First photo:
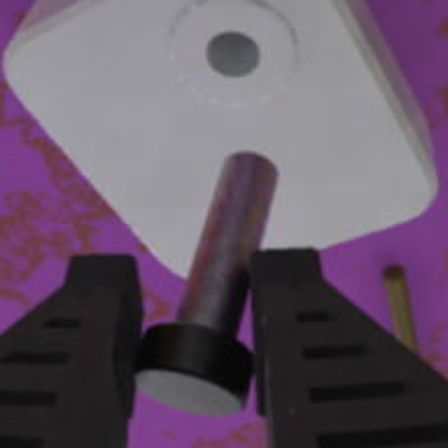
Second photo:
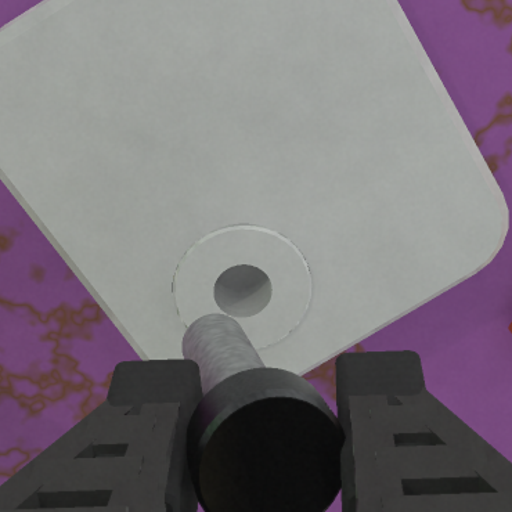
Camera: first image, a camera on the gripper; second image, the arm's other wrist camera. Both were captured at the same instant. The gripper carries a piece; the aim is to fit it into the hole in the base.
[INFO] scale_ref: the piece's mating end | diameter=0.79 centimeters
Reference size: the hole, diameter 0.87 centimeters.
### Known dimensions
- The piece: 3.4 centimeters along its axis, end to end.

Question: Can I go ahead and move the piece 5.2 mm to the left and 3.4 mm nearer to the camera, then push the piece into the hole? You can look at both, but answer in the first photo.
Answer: Not yet. Tilt the piece's tail end 7° to the right and 11° nearer to the camera, pivoting on its tip. Then make that move, and slide it straight in.
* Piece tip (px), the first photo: (252, 165)
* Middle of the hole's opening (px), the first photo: (233, 55)
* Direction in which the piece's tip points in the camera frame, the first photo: [0.24, -0.72, 0.65]
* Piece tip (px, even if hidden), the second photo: (212, 342)
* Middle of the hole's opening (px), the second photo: (242, 291)
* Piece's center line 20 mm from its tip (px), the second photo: (242, 404)
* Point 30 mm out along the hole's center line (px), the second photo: (257, 406)
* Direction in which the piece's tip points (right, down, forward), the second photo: [-0.25, -0.13, 0.96]
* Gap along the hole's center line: 21.5 mm
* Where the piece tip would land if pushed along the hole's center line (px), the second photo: (209, 268)
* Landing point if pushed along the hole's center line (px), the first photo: (262, 77)

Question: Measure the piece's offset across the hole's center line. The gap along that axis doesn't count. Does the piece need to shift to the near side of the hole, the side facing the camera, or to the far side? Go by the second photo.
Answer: far

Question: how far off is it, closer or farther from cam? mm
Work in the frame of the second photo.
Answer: closer, 4.2 mm
